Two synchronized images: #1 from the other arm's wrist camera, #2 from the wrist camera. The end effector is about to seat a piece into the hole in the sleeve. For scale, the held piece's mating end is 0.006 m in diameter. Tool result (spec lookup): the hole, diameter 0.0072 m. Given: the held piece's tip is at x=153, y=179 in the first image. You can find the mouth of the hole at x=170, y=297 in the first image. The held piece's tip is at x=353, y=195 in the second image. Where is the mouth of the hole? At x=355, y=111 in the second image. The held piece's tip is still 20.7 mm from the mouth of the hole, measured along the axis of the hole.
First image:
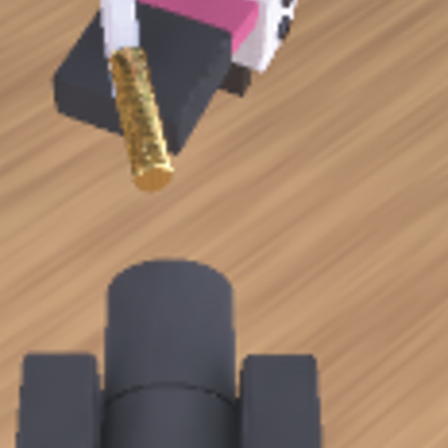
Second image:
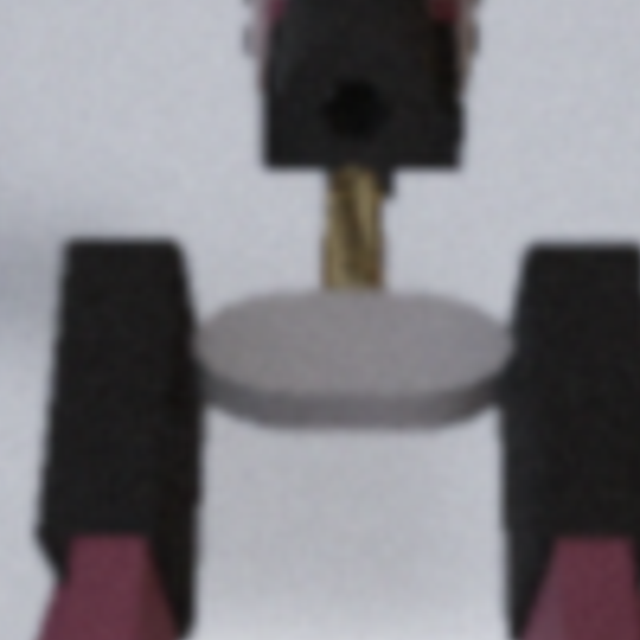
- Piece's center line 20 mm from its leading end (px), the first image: x=131, y=81
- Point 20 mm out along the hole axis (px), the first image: x=170, y=184
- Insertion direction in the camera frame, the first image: [-0.01, 0.90, -0.43]
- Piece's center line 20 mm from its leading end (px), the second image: x=353, y=284
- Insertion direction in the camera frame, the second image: [0.03, -0.64, 0.77]
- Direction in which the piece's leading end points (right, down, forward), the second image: [0.03, -0.49, 0.87]
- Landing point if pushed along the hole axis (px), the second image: x=354, y=90
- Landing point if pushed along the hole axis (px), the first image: x=151, y=296
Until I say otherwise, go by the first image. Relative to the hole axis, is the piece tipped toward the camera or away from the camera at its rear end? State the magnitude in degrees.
0°
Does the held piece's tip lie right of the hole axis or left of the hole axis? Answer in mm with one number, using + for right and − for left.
-2.6
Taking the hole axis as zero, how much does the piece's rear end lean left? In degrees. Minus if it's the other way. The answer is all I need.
11
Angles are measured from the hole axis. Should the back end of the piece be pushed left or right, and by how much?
Right, 11°
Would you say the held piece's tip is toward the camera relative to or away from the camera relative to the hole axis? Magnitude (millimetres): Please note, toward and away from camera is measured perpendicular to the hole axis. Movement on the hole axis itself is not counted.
0.1 mm toward
